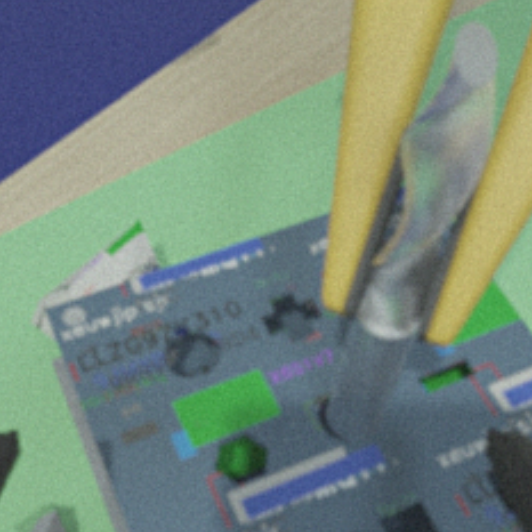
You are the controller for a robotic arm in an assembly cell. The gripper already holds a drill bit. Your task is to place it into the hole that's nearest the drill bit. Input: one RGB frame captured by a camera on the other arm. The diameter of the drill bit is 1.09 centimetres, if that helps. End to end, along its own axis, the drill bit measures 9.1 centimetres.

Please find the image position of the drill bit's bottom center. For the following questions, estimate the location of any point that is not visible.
(352, 419)
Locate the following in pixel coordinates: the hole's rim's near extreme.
(342, 440)
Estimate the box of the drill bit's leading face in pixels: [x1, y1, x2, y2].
[331, 400, 373, 438]
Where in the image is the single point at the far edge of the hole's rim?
(351, 391)
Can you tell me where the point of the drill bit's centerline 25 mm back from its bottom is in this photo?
(373, 356)
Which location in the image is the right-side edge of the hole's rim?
(375, 420)
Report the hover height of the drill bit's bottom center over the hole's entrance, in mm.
1.6
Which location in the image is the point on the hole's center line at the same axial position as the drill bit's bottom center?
(347, 411)
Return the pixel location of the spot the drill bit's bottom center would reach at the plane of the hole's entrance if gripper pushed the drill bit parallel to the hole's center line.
(351, 422)
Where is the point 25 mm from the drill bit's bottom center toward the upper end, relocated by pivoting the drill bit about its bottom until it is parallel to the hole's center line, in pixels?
(364, 353)
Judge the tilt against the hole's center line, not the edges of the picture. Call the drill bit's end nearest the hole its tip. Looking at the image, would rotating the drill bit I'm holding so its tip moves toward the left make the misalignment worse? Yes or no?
Yes
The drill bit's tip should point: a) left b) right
b
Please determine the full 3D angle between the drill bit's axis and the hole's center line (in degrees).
4
